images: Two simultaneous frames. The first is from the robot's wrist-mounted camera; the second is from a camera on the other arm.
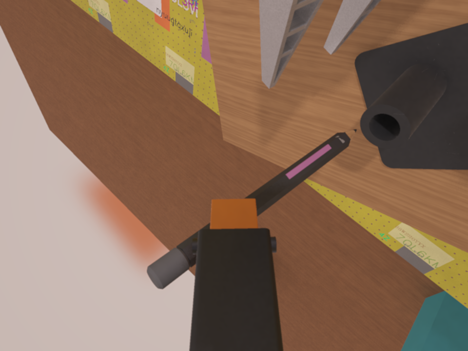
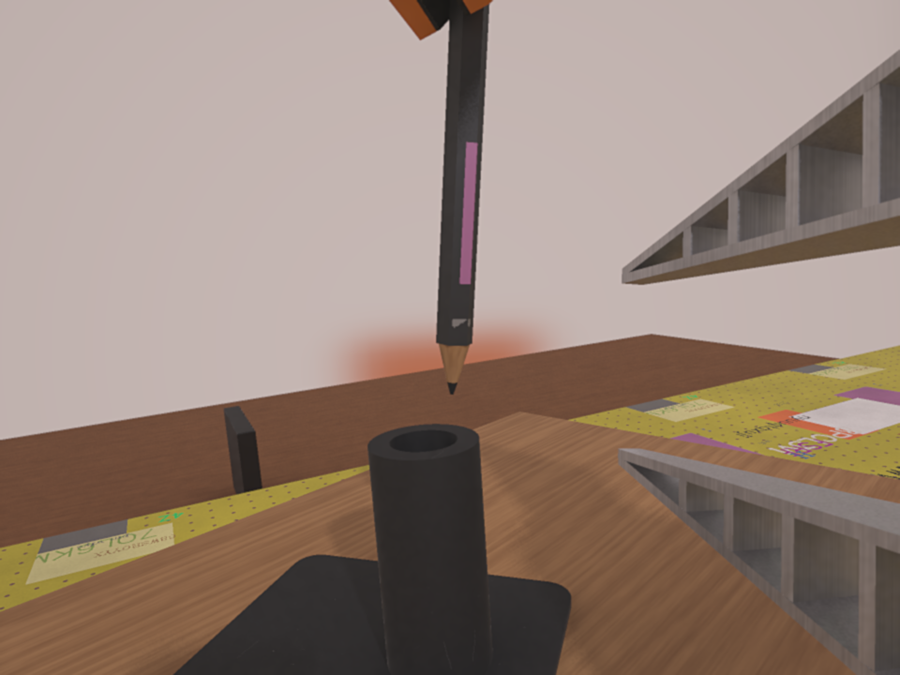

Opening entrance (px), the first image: (384, 127)
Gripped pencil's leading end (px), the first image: (356, 129)
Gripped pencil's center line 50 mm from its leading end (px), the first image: (299, 171)
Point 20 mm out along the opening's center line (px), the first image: (367, 146)
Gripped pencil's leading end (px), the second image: (451, 394)
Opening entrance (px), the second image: (423, 440)
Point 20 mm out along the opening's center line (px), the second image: (417, 359)
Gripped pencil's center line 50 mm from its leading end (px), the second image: (461, 191)
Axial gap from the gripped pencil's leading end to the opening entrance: 9 mm
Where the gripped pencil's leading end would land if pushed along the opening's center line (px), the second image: (454, 427)
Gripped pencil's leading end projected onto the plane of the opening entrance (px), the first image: (363, 122)
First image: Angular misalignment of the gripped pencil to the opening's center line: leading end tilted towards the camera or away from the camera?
Away
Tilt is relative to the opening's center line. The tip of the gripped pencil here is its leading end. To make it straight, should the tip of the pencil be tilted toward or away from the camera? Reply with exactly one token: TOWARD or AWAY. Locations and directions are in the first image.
TOWARD
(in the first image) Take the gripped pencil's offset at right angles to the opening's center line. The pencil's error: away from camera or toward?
Away from the camera.
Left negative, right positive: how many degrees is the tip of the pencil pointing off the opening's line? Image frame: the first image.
6°
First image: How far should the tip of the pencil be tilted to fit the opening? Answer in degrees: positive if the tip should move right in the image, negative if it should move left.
-6°
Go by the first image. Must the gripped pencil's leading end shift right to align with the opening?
Yes
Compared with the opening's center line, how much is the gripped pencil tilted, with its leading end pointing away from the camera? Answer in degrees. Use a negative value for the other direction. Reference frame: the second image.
0
